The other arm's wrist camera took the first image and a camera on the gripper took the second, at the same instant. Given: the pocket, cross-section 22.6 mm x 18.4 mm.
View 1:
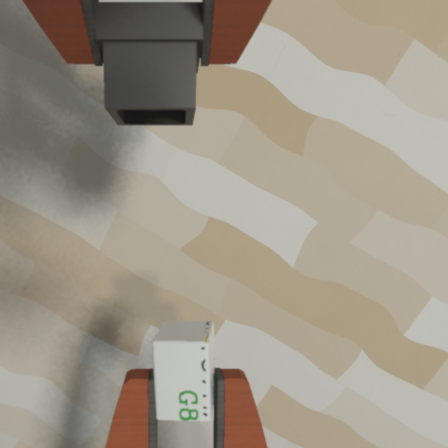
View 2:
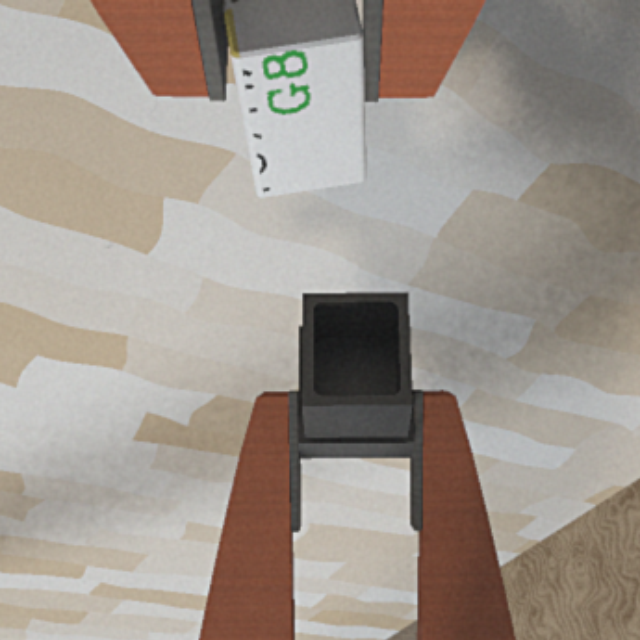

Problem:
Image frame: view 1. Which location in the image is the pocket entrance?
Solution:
[153, 117]

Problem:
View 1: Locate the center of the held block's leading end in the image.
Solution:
[184, 330]

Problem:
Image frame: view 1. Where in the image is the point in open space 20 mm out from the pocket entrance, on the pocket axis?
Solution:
[153, 190]

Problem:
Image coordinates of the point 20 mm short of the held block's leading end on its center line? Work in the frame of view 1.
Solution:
[186, 391]

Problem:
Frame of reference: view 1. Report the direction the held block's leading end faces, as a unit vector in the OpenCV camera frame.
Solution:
[-0.04, -0.98, -0.21]

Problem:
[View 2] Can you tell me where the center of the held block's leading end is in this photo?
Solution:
[302, 137]

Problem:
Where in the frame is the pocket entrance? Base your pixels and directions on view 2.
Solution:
[356, 347]

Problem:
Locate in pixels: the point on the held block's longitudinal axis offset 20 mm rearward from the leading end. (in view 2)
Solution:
[289, 18]

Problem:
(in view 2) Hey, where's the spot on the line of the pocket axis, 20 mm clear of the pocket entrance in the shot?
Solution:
[358, 294]

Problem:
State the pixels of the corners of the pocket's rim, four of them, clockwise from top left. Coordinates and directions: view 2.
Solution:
[313, 302], [398, 301], [401, 395], [313, 395]

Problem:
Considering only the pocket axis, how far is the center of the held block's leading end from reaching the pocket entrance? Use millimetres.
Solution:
61.6 mm

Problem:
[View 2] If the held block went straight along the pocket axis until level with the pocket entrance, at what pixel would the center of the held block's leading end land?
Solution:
[314, 349]

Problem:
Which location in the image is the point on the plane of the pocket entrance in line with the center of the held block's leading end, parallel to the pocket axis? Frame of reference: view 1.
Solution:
[185, 117]

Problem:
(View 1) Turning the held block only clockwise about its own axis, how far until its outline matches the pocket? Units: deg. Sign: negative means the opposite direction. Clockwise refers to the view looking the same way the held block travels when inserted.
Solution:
8.6

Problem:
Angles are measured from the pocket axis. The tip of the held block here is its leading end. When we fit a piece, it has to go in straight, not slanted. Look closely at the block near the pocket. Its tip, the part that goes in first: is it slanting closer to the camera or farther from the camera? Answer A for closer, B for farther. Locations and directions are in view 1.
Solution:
A

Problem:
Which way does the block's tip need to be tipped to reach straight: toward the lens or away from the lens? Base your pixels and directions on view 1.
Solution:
Away from the lens, by 2.5°.

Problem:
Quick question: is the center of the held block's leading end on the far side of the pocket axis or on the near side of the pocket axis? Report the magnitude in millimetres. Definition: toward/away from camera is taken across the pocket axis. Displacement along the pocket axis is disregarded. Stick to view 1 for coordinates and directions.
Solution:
Near side, 0.5 mm

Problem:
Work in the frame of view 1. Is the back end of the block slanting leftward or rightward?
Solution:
It slants rightward.

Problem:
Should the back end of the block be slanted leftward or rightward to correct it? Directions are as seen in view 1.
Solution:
It should be slanted leftward.

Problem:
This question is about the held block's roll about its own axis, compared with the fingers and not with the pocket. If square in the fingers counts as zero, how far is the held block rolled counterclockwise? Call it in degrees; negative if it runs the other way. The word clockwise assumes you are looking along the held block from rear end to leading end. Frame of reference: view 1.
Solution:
9.3
